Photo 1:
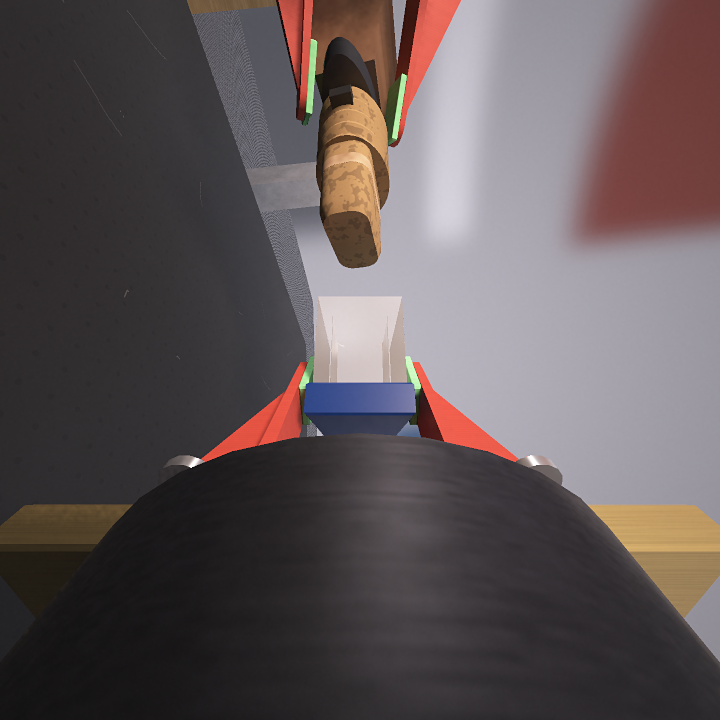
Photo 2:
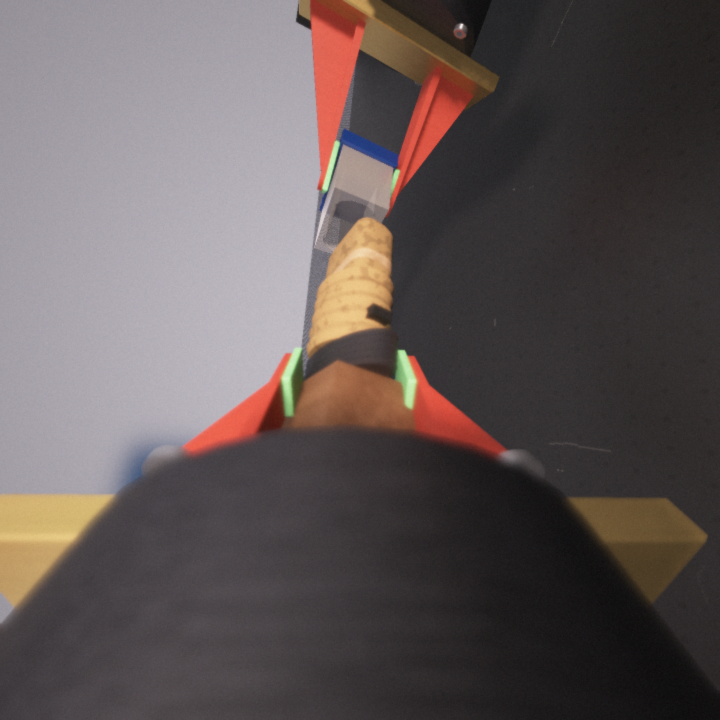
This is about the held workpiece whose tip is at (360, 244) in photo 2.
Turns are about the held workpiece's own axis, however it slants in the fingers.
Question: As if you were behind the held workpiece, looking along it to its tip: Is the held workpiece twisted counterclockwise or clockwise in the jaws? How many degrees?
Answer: clockwise, 31 deg

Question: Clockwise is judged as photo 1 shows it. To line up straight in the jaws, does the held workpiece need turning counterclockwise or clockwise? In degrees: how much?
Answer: clockwise, 31 deg

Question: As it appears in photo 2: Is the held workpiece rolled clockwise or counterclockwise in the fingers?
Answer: clockwise

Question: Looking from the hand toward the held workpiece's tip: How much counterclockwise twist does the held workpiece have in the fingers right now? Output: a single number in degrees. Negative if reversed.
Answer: -31
